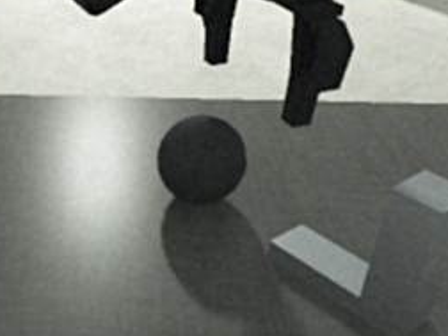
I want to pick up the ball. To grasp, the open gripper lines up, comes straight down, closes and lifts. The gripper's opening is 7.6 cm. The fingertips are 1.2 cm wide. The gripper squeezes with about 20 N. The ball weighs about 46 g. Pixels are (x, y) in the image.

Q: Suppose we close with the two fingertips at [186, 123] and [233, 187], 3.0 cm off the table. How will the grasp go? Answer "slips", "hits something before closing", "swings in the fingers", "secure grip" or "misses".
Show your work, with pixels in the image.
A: Way in: clear.
The fingers overlap it by 2.2 cm from their tips.
Width at the pads: 5.1 cm
Once gripped, the pads press on it about 10° from head-on.
Weight: about 46 g
Center of mass: [201, 159], 0.4 cm horizontally from the middle of where it's gripped
The pads can hold that.
Answer: secure grip
